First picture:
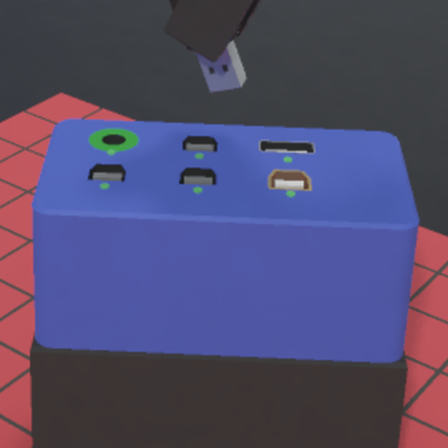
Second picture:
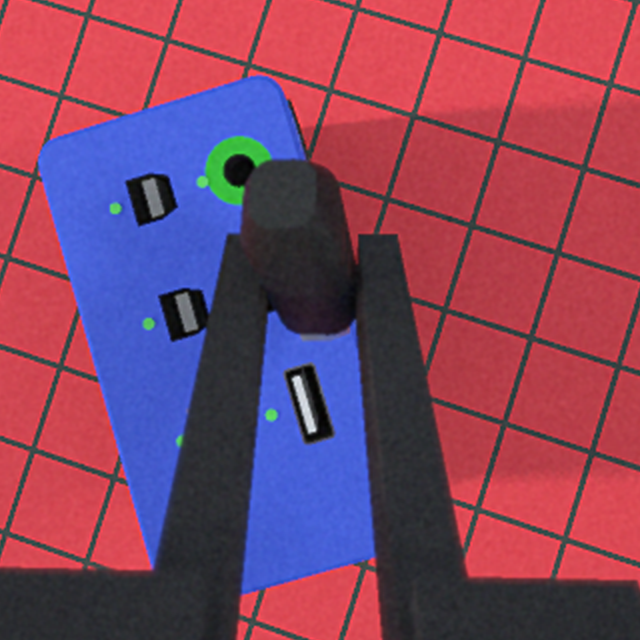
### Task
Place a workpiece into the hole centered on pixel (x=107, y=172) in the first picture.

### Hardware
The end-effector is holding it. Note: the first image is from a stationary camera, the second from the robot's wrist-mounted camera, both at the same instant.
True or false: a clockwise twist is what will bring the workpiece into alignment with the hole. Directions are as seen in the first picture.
False
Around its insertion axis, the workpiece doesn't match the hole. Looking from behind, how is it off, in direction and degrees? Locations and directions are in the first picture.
Clockwise by 17°
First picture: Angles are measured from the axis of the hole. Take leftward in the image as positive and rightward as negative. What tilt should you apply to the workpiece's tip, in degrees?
21°
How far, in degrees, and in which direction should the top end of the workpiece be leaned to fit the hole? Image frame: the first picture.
21° to the right
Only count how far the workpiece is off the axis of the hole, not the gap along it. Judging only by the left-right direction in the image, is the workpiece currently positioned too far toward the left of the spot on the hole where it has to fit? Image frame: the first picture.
No
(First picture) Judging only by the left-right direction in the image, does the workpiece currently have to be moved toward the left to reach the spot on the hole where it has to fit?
Yes
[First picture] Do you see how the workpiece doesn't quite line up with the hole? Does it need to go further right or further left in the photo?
It needs to go further left.
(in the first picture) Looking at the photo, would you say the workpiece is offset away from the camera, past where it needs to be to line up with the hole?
Yes
